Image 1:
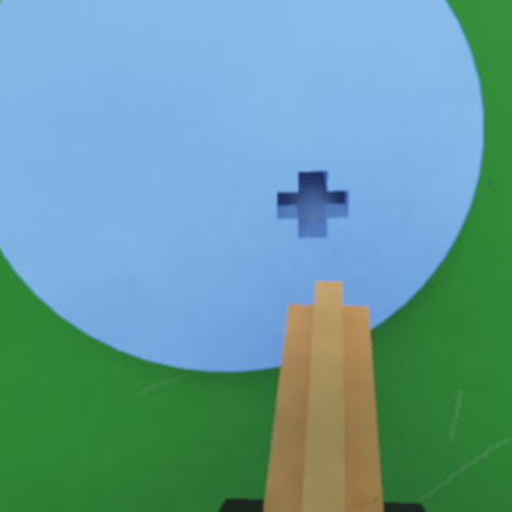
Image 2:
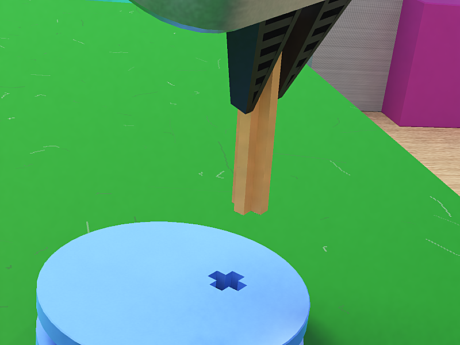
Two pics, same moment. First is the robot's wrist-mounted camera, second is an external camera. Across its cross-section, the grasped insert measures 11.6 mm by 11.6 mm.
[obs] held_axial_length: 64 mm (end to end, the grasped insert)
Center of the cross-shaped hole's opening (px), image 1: (312, 205)
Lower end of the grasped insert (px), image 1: (328, 316)
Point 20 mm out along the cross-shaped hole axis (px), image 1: (321, 255)
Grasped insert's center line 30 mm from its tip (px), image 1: (324, 468)
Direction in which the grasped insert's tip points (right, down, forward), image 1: [0.01, -0.28, 0.96]
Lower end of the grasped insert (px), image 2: (249, 206)
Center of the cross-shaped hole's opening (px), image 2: (227, 280)
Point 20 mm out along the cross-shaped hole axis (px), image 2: (233, 228)
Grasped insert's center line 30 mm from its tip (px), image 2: (256, 121)
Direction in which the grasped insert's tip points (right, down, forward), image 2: [-0.05, 0.88, 0.46]
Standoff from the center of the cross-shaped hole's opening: 2.97 cm
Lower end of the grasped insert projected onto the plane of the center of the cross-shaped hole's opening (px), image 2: (238, 285)
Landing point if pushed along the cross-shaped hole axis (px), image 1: (313, 229)

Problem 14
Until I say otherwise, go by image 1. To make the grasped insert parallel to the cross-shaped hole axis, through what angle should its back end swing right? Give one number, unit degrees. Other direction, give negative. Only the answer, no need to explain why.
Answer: 6

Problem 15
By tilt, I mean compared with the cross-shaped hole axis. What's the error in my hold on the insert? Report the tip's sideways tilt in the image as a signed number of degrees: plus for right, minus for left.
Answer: 6°

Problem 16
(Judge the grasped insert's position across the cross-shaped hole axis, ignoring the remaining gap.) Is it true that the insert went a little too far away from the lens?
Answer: Yes

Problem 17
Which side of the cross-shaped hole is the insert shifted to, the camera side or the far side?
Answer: The far side, 4.7 mm.

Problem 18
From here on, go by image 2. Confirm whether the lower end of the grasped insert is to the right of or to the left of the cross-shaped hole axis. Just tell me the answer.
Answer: Right

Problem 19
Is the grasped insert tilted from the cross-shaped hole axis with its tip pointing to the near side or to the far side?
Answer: Far side

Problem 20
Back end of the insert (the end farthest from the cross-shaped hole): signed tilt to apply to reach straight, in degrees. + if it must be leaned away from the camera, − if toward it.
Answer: 5°
